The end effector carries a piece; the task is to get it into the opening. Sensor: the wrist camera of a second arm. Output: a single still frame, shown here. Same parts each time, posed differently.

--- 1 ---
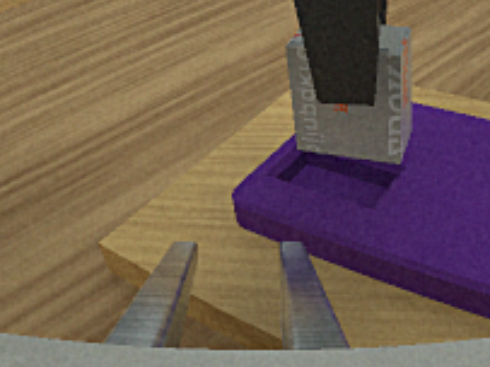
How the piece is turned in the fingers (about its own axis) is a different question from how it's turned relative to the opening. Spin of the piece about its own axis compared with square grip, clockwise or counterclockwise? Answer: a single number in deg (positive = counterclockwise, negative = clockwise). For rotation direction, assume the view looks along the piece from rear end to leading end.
-8

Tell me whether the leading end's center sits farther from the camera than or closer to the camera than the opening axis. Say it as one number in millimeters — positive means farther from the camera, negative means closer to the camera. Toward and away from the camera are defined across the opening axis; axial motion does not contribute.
-1
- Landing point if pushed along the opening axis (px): (355, 171)

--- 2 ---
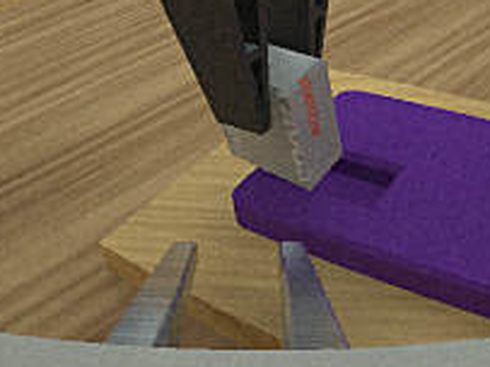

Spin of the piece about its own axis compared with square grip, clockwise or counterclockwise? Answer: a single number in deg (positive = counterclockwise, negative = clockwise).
-7

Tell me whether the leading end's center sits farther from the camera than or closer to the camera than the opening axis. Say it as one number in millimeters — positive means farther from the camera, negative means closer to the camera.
-1
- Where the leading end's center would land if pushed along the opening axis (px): (288, 176)
